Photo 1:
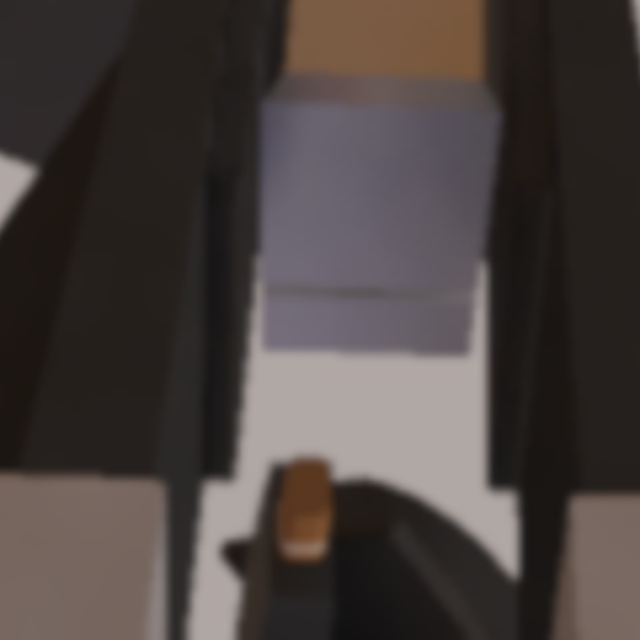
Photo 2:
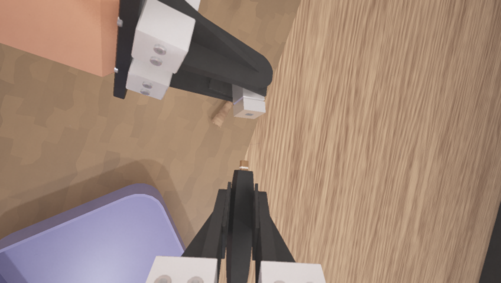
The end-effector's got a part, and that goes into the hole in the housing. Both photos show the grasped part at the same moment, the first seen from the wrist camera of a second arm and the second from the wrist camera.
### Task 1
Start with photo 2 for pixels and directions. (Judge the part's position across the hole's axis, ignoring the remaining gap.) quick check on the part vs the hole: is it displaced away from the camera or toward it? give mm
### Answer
away from the camera, 1.0 mm
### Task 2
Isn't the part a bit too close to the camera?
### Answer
No
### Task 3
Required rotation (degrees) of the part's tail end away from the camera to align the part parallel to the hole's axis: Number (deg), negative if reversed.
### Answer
-1
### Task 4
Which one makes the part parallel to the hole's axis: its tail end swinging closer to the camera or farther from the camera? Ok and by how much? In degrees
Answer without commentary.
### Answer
1° closer
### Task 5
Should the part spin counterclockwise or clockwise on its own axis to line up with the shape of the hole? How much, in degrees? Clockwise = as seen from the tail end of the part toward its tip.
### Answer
4° counterclockwise
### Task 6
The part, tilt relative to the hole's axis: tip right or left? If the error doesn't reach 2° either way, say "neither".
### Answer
right
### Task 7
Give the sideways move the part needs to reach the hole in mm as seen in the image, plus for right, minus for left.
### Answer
+3.9 mm
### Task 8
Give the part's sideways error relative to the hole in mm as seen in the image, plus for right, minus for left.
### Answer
-3.9 mm
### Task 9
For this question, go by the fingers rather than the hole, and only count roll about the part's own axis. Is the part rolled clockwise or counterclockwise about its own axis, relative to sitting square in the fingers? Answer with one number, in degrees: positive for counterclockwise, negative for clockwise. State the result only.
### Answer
-32
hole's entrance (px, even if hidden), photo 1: (371,243)
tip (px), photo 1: (308,486)
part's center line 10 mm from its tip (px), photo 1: (293,572)
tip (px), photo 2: (244,160)
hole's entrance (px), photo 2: (249,114)
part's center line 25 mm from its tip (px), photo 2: (241,214)
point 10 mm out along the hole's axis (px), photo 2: (250,133)
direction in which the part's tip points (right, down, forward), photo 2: [0.05, -0.98, 0.20]
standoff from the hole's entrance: 22.9 mm
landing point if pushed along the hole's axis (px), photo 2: (241,115)
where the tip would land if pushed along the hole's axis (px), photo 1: (315,292)
